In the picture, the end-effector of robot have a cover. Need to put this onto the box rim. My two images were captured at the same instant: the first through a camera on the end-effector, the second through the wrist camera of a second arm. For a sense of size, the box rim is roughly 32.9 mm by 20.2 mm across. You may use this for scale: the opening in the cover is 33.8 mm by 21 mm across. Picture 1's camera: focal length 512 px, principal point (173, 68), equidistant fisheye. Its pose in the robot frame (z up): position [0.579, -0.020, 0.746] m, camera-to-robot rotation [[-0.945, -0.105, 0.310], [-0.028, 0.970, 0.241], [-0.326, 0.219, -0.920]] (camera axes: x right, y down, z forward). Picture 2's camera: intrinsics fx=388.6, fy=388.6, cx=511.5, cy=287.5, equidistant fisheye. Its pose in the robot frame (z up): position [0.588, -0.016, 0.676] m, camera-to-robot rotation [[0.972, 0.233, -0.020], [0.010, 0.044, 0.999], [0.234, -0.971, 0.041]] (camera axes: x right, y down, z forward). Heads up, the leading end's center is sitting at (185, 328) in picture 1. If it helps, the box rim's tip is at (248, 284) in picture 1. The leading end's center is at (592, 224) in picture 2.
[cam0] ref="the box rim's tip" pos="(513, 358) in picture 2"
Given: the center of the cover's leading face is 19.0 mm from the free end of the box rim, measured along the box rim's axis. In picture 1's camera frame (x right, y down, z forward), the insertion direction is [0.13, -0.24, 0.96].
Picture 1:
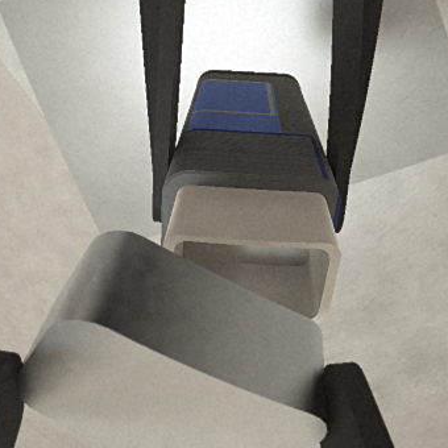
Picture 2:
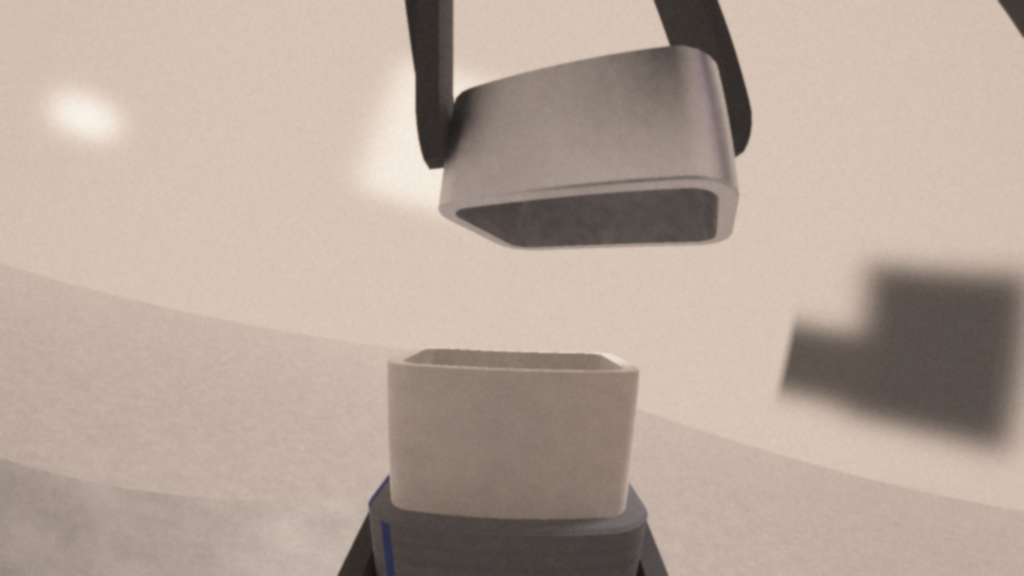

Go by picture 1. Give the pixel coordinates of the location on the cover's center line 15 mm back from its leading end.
(167, 405)
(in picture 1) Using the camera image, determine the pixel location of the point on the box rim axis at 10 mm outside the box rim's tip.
(248, 318)
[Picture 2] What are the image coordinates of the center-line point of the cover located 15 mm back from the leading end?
(593, 130)
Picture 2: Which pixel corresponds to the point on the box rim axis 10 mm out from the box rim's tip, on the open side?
(515, 289)
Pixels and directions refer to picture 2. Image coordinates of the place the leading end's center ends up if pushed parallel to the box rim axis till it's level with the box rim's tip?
(588, 365)
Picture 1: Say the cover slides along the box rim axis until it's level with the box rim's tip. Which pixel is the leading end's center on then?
(196, 259)
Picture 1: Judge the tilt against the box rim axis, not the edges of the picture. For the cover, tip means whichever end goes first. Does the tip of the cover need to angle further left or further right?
Further left
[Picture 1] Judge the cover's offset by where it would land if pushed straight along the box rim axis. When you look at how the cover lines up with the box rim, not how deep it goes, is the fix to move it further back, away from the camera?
Yes
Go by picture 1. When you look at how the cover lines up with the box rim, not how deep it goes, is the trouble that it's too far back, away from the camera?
No
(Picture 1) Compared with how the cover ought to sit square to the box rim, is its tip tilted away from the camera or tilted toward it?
Toward it
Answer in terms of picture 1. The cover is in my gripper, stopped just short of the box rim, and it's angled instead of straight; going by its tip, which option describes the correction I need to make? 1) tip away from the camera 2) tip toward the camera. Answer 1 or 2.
1
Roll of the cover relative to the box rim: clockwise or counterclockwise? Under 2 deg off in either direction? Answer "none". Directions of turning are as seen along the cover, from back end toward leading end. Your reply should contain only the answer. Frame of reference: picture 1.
Clockwise
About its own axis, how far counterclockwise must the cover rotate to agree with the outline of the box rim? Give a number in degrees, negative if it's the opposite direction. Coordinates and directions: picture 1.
28
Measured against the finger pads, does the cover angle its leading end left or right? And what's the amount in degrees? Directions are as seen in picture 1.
Right, 8 deg
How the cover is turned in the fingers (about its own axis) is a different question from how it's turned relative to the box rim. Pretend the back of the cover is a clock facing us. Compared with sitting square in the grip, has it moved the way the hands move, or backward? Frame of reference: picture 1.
It has moved the way the hands move, 27°.
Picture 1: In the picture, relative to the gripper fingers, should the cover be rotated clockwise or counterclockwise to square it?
It should be rotated counterclockwise.
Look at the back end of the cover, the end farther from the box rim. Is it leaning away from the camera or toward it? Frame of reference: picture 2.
Away
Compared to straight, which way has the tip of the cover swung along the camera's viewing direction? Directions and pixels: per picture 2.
Toward the camera
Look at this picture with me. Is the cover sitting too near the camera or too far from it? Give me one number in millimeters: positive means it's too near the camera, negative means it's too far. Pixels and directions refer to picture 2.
+3.9 mm
